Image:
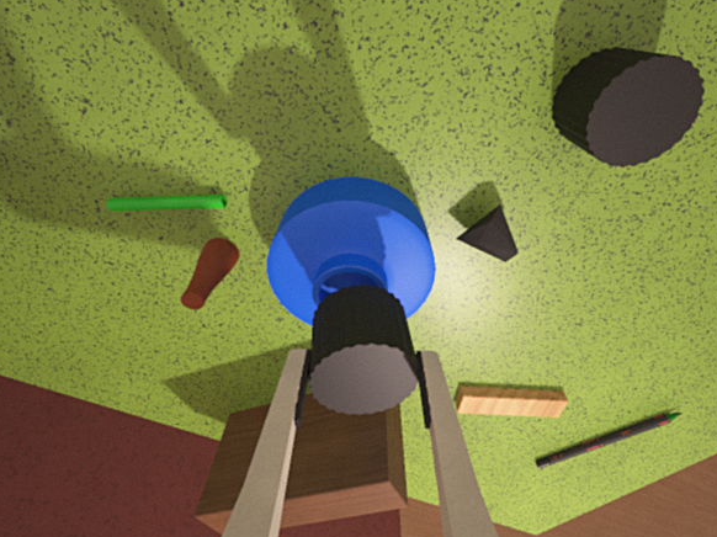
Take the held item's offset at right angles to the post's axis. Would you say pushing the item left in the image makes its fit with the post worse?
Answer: No
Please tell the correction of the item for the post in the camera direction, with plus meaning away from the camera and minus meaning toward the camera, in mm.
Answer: -2.0 mm
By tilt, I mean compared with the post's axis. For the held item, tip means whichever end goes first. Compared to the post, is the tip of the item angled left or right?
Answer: Left.
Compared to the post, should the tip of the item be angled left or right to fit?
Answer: Right.
